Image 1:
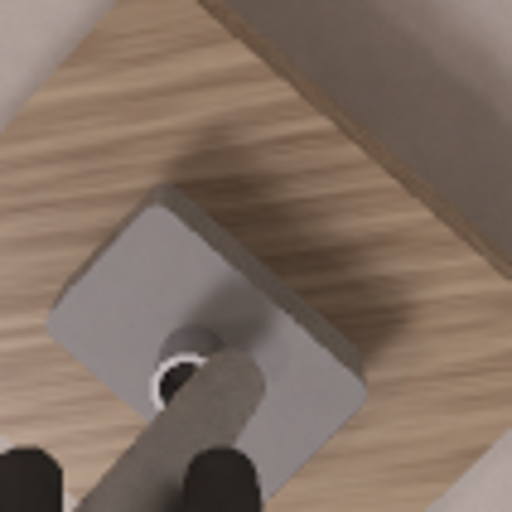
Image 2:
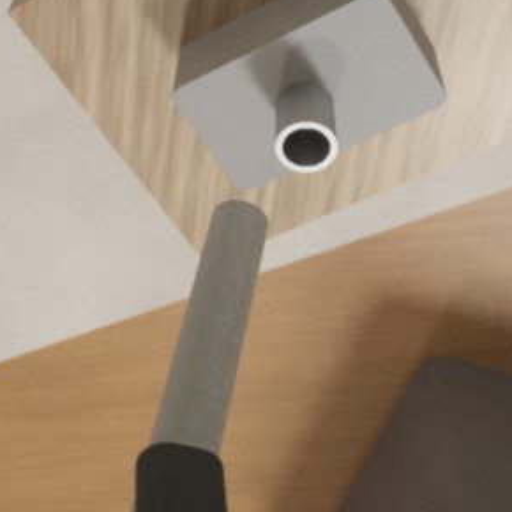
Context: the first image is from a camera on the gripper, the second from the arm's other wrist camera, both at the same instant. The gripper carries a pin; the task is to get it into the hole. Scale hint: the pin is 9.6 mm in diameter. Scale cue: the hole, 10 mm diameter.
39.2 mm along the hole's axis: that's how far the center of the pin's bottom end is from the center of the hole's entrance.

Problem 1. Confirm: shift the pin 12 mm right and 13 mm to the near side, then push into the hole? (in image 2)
No. That move goes the wrong way. Tilt the pin's back end 8° right and 6° to the near side, pivoting on its tip. Shift the pin 12 mm right and 13 mm to the far side. Then guide it straight in.
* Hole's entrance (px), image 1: [188, 390]
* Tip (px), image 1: [231, 384]
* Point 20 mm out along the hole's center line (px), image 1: [180, 435]
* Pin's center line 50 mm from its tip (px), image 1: [147, 494]
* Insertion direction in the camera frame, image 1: [0.12, -0.15, 0.98]
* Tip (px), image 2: [240, 220]
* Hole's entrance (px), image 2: [306, 147]
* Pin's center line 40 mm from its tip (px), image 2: [190, 425]
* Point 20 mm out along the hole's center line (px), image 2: [308, 209]
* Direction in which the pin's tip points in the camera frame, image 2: [0.25, -0.61, 0.75]
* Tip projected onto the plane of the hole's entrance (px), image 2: [246, 94]
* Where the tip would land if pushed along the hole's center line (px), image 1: [238, 302]

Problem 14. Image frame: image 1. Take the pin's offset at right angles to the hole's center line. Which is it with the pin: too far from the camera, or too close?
Too close to the camera, 17 mm.

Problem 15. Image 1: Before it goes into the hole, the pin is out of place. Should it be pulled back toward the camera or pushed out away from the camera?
Pushed out
